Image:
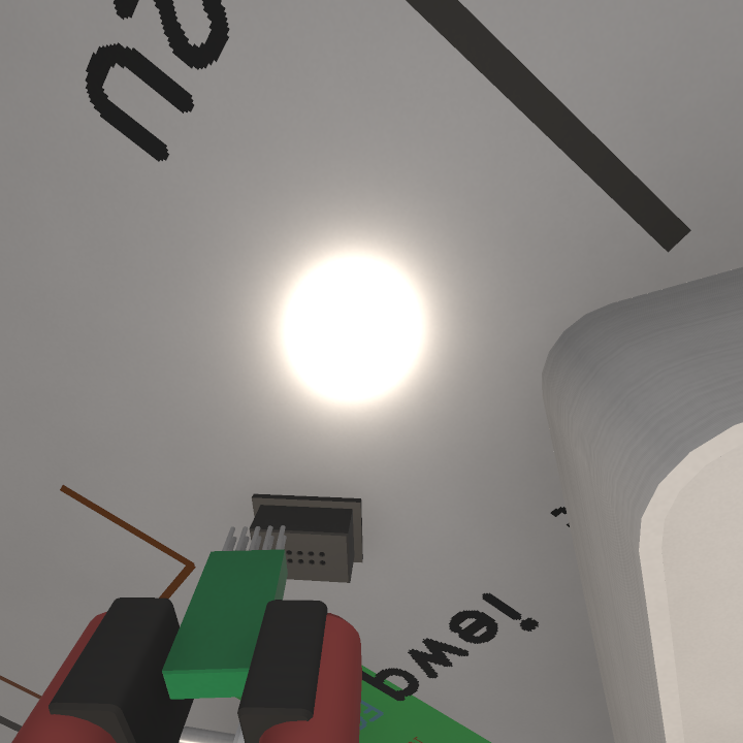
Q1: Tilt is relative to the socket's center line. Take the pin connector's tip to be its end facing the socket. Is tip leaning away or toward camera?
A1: away
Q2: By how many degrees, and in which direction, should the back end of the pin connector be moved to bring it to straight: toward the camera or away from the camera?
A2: 2°, away from the camera
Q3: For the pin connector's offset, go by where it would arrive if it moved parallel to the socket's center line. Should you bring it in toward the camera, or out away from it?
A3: Out away from it
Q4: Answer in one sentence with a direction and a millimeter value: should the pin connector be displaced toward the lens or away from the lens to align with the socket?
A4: It should be displaced 10.1 mm away from the lens.
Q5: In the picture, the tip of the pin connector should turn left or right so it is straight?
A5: right
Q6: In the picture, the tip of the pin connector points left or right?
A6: left
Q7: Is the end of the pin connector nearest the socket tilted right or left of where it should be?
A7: left
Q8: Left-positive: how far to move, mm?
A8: -10.3 mm
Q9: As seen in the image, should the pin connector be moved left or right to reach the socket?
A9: Right
